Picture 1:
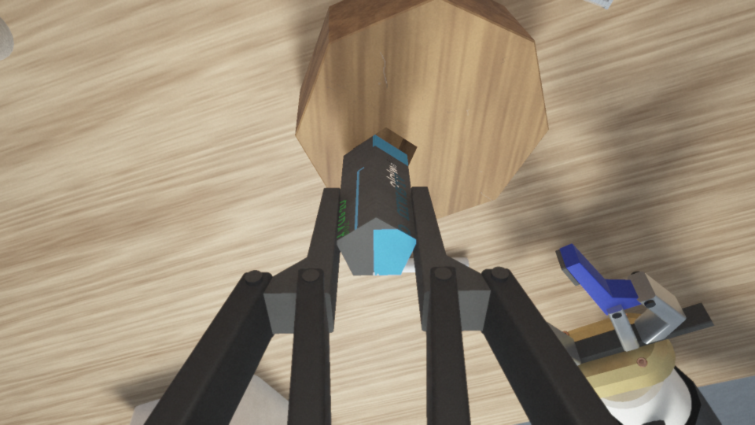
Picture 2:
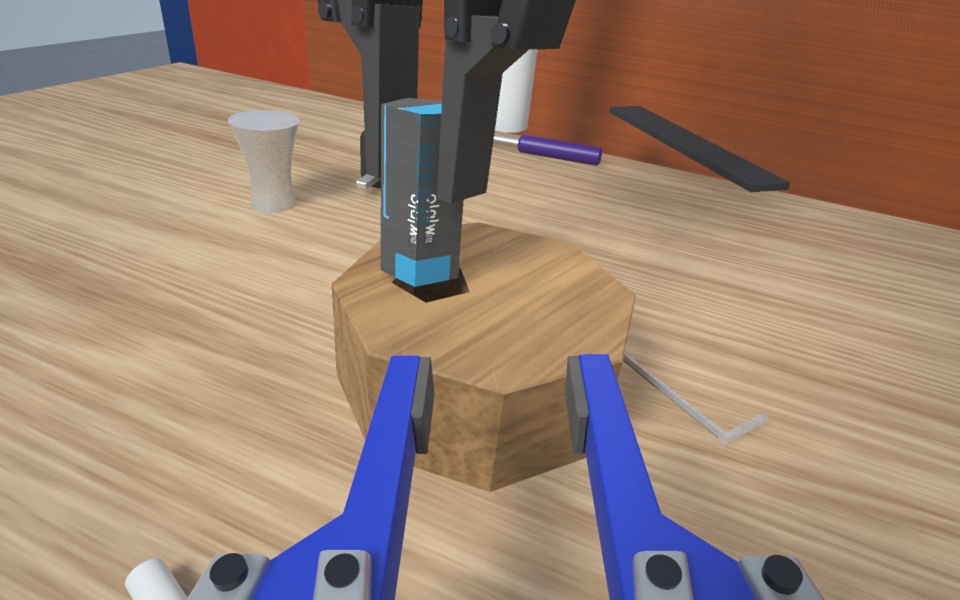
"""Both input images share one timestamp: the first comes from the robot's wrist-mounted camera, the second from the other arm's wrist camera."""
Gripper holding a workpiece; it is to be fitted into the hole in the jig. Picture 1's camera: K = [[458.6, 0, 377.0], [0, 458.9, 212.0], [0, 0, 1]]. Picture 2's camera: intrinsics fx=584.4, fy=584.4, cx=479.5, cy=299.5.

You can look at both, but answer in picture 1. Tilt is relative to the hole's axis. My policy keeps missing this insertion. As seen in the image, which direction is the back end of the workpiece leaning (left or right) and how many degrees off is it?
Left, 3 degrees
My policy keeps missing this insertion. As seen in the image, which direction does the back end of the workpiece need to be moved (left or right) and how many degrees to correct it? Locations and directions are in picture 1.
Right, 3 degrees
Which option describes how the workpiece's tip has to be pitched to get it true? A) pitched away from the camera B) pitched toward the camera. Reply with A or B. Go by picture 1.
B
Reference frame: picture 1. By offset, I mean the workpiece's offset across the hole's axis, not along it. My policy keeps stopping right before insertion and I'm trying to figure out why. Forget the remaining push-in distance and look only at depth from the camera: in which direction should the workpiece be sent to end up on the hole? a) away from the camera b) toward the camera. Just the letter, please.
b
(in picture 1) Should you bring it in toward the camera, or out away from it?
In toward the camera
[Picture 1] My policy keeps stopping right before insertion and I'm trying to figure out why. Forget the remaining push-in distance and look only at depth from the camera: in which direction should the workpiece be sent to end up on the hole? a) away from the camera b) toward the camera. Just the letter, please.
b
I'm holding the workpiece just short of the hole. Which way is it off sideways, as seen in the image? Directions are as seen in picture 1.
Left.
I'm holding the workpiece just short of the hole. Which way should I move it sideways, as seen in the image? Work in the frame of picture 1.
Right.
